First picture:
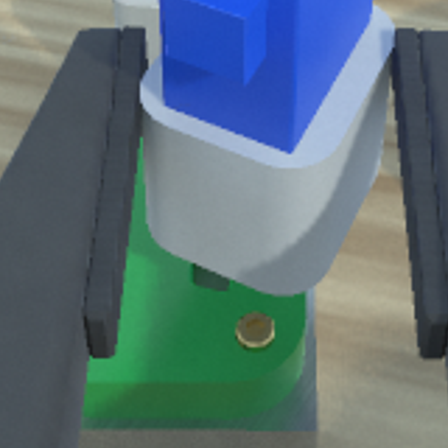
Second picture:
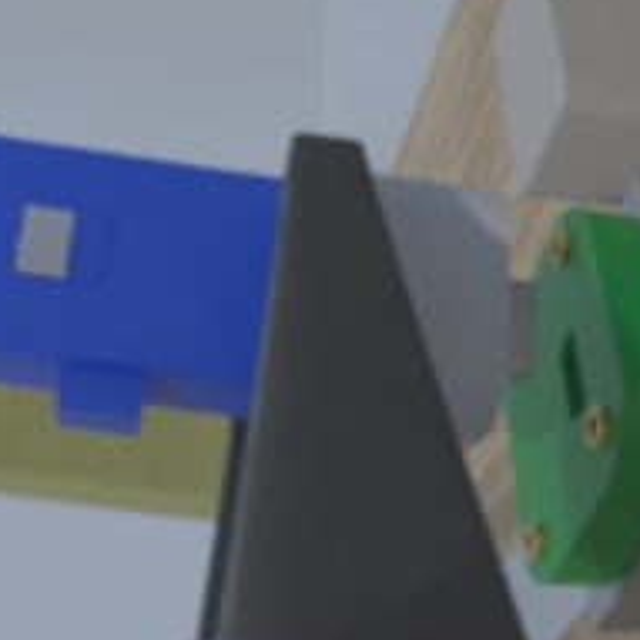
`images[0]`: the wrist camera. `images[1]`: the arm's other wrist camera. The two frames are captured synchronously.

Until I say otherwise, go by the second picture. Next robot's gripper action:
Twist the gripped component 25° counterclockwise, as seen from its rear end. Shift the gripped component 4 mm down in the image and 5 mm farther from the camera. Then guide it straight in.
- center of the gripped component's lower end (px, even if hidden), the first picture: (265, 218)
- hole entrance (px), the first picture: (211, 250)
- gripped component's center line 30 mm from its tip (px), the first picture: (272, 20)
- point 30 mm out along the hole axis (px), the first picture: (204, 64)
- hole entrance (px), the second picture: (571, 377)
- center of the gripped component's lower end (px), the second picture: (530, 334)
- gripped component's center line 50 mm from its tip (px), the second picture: (8, 263)
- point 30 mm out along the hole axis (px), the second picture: (278, 346)
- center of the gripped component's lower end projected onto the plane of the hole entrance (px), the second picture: (591, 340)
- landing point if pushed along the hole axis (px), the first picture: (265, 253)
